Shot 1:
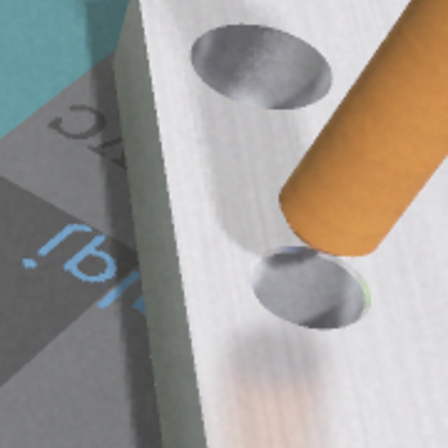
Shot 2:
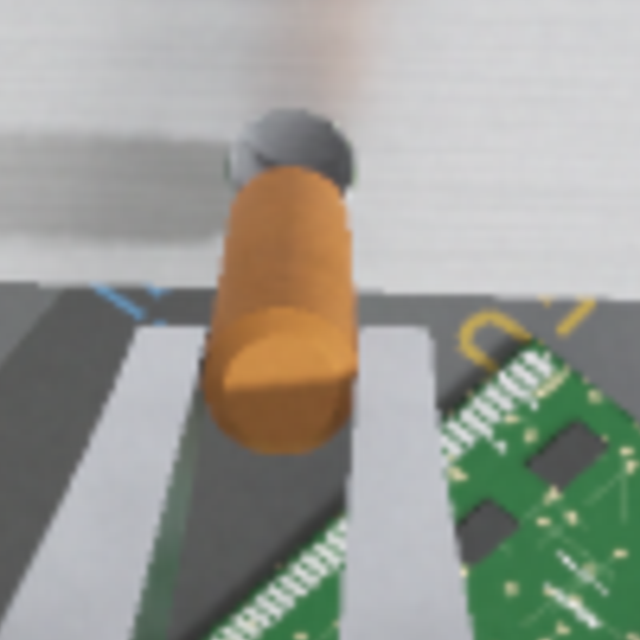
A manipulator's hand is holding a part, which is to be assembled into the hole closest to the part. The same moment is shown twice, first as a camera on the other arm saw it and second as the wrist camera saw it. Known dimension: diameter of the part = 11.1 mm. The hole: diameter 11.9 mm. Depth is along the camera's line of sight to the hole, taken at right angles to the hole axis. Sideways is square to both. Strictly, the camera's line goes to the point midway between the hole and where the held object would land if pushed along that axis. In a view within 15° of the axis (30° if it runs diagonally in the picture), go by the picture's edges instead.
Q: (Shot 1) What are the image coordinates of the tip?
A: x=322, y=226
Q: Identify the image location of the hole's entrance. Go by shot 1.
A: x=308, y=286
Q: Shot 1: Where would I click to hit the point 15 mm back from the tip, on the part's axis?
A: x=400, y=118
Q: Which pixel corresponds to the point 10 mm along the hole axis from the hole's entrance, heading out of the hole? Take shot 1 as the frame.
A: x=337, y=214
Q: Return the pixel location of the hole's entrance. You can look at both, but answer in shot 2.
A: x=291, y=169
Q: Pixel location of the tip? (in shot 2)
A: x=289, y=221
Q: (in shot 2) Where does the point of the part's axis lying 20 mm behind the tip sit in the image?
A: x=285, y=289
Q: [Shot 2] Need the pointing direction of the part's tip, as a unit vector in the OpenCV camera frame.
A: [-0.05, -0.20, 0.98]
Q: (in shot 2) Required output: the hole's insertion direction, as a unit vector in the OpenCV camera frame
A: [0.01, -0.39, 0.92]
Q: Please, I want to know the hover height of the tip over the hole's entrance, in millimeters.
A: 8.5
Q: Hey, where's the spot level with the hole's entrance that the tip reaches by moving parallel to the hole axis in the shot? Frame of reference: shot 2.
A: x=294, y=179
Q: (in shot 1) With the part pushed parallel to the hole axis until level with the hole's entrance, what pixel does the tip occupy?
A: x=298, y=288
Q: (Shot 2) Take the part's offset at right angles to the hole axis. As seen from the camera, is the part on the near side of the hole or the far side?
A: far
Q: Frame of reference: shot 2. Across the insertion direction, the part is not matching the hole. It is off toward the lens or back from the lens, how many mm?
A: Back from the lens, 1.1 mm.
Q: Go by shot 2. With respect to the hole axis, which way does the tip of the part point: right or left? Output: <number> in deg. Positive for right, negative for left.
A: -1
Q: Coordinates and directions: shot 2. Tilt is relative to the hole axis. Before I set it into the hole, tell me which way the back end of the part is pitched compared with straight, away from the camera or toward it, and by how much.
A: Toward the camera by 12°
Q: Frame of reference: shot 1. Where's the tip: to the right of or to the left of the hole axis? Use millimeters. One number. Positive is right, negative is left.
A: -0.9
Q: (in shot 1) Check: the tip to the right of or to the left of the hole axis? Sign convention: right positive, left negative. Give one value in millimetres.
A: -0.9
